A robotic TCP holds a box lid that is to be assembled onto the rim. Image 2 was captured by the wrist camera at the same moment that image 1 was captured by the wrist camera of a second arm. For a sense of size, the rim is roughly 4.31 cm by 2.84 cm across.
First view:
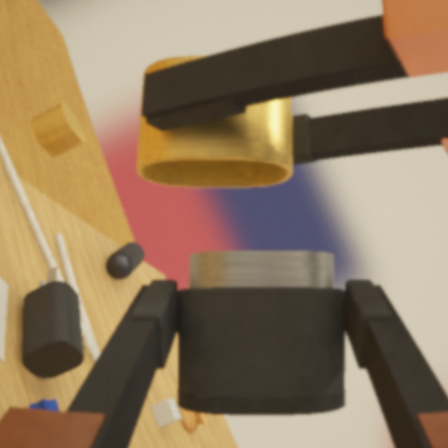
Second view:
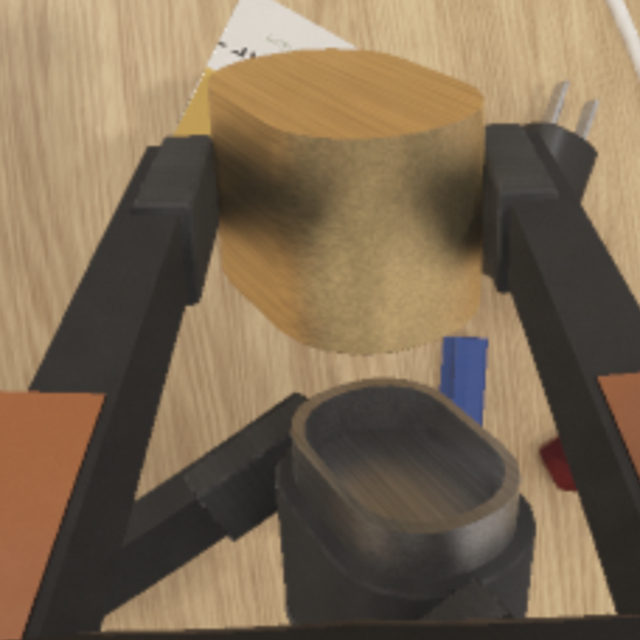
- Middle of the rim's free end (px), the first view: (261, 256)
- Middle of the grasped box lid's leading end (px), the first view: (214, 174)
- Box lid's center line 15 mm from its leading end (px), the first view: (215, 128)
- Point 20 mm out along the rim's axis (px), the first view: (261, 191)
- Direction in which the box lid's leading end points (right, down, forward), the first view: [0.00, 0.99, -0.13]
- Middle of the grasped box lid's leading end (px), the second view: (346, 279)
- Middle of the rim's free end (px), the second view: (401, 447)
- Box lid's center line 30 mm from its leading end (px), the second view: (339, 101)
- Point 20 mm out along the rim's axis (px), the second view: (401, 343)
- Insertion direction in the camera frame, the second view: [0.04, 0.96, 0.26]
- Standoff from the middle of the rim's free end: 25.1 mm
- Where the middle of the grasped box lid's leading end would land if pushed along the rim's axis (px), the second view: (350, 407)
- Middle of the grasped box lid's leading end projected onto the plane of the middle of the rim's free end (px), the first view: (213, 256)
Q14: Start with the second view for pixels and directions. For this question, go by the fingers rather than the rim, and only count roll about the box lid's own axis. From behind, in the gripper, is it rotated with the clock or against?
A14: against
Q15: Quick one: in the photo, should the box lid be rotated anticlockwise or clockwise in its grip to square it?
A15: It should be rotated clockwise in its grip.
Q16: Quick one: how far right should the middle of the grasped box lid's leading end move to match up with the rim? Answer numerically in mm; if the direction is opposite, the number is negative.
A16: +8.3
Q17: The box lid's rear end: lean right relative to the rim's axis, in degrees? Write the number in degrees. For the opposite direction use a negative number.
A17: 0
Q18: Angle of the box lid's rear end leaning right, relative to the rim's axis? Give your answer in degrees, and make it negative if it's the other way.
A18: 0
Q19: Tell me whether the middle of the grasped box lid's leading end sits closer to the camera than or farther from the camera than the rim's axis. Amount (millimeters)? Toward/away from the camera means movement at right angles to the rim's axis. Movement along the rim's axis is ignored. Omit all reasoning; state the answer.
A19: Farther, 11.8 mm
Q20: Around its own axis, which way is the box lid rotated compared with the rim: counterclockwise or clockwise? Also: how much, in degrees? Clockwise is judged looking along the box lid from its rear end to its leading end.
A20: Counterclockwise, 2°
